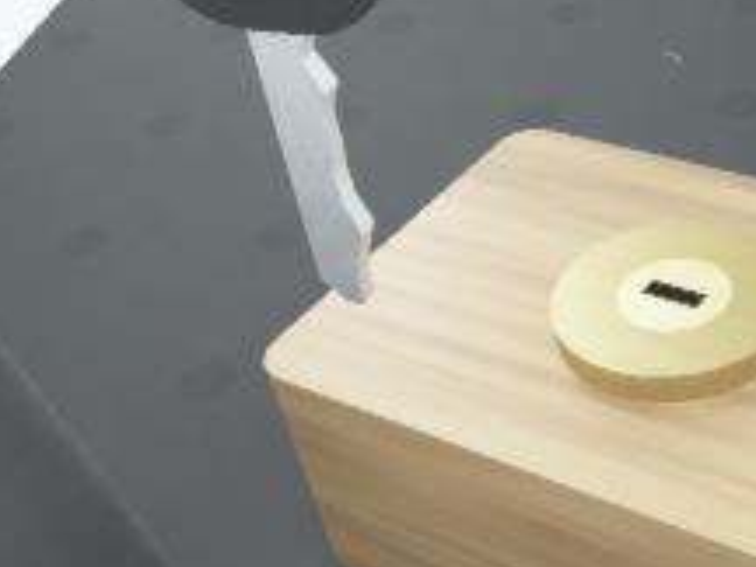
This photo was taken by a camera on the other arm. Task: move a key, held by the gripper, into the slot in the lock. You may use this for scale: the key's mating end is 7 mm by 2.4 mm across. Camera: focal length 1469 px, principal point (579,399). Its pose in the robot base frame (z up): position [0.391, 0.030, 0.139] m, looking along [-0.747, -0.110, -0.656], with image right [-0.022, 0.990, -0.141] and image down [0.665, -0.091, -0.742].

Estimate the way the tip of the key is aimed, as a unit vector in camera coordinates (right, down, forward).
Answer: [0.12, 0.73, 0.67]

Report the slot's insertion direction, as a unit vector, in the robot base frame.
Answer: [0.00, 0.00, -1.00]

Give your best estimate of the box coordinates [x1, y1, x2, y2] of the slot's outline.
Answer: [640, 279, 709, 309]

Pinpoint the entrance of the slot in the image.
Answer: (674,294)

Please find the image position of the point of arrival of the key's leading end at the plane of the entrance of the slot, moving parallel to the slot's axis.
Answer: (386,382)

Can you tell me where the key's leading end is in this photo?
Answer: (360,296)

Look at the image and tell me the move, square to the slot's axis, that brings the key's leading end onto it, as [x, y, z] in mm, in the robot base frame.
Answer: [-10.7, 32.1, 0.0]

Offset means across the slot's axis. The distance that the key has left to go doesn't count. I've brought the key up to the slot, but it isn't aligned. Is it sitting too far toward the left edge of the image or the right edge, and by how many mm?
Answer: The left edge, 33.4 mm

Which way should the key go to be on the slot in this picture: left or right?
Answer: right

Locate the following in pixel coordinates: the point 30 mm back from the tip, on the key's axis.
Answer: (290,40)

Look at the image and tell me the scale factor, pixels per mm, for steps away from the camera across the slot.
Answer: 5.5

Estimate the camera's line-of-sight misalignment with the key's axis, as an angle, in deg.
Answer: 54 deg

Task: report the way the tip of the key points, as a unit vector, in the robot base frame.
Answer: [-0.02, -0.03, -1.00]

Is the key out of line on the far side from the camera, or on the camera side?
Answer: On the camera side, 5.0 mm.

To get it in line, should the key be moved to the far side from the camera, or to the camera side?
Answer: To the far side from the camera, 5.0 mm.

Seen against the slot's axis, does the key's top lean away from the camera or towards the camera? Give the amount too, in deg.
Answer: Towards, 1 deg

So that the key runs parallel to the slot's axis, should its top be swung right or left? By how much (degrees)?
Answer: Left, 1 deg

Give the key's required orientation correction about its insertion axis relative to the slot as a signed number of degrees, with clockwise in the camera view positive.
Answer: 12°

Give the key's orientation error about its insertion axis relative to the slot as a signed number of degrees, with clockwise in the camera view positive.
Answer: -12°

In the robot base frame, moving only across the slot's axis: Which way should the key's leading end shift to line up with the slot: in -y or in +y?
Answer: +y
